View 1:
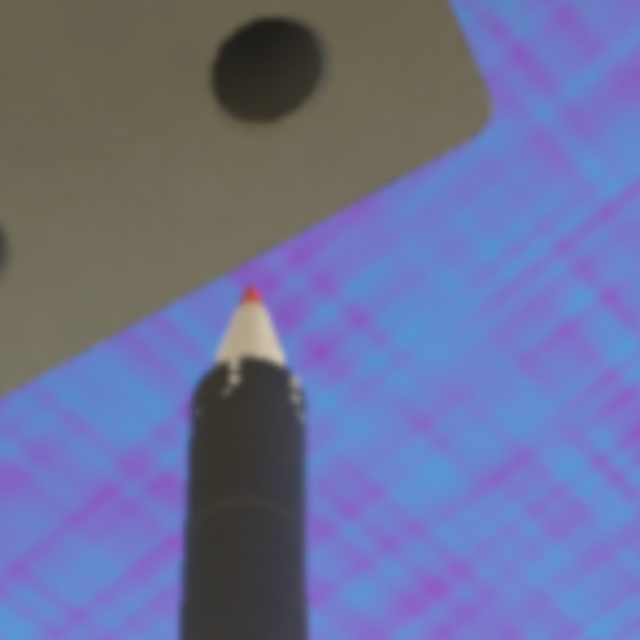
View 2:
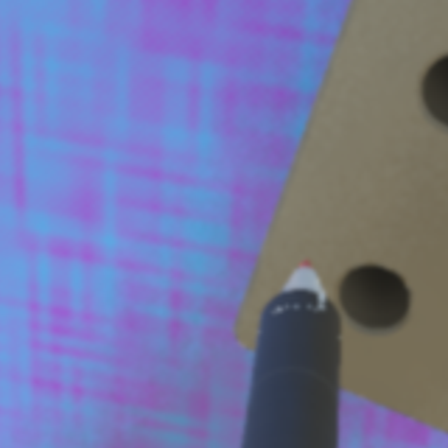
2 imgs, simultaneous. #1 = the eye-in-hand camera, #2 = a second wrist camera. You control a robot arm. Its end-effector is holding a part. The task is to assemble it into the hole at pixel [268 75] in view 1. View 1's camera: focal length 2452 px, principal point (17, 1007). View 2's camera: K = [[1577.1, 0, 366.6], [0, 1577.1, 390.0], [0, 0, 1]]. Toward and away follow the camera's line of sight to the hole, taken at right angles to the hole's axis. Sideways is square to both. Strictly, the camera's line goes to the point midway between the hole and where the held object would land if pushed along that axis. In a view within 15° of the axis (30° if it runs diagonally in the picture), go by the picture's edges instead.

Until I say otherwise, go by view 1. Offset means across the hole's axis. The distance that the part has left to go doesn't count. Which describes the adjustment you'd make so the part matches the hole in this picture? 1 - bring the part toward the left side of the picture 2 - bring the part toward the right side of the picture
2
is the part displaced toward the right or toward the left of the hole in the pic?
toward the left
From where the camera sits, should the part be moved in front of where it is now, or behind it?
in front
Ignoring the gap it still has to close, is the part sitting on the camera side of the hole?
No
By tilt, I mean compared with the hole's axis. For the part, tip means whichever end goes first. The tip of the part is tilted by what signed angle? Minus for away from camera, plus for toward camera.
-9°
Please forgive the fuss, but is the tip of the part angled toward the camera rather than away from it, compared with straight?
No
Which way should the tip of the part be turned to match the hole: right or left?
Left
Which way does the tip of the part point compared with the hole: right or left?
Right
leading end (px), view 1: (250, 288)
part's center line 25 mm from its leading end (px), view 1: (247, 443)
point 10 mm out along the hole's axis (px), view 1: (291, 135)
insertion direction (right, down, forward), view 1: [-0.14, -0.76, 0.63]
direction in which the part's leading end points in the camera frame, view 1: [0.08, -0.72, 0.69]
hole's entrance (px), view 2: (373, 299)
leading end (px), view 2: (306, 263)
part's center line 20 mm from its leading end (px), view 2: (300, 328)
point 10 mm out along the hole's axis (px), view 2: (358, 334)
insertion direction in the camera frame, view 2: [0.21, -0.52, 0.83]
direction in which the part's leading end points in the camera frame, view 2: [0.00, -0.46, 0.89]
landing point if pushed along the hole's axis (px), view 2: (329, 218)
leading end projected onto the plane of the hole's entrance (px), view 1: (222, 207)
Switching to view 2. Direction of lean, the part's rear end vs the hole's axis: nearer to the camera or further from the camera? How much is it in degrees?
nearer, 9°
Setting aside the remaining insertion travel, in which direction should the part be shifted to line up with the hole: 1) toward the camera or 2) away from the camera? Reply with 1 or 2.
2
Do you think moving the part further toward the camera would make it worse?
Yes
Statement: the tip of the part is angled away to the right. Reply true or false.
false
